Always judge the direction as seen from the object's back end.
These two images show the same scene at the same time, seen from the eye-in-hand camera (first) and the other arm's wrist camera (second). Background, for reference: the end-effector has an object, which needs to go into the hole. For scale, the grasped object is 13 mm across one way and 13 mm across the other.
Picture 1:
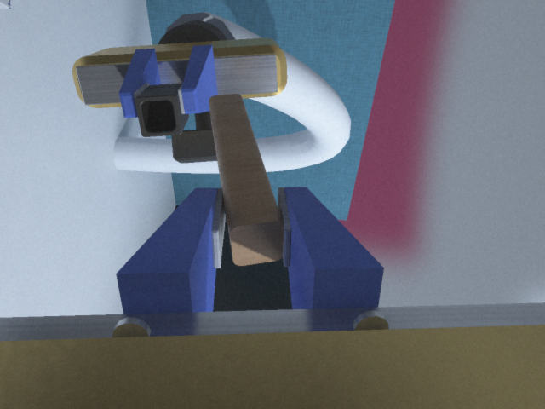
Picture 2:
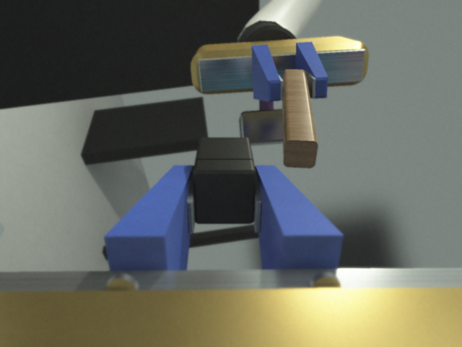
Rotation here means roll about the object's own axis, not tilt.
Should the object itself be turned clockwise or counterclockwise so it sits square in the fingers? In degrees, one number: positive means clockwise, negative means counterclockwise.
2
